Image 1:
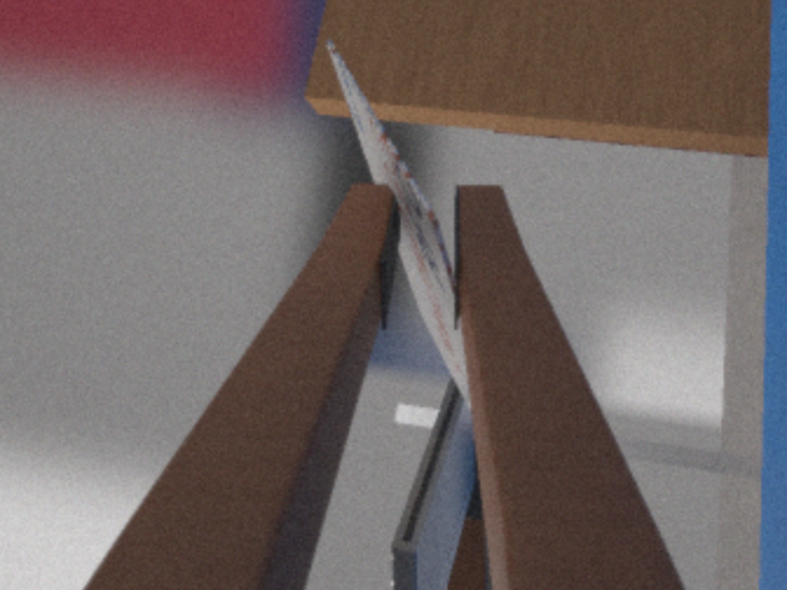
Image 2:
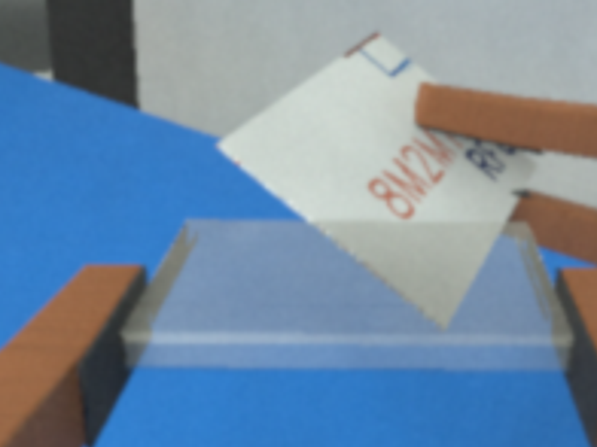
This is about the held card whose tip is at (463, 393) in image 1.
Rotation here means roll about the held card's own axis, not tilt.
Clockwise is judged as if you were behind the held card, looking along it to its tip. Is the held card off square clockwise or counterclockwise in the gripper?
Counterclockwise
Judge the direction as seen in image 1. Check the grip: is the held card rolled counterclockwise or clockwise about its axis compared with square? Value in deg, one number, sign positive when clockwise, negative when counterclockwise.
-23.8
